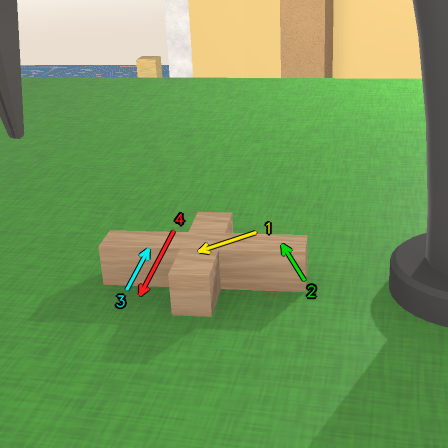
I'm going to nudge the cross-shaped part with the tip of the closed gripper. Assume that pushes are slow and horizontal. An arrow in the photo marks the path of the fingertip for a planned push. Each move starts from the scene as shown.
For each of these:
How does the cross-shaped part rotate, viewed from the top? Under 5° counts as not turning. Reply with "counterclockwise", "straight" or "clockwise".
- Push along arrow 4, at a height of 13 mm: counterclockwise
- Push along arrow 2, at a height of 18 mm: counterclockwise
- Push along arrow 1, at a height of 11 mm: counterclockwise
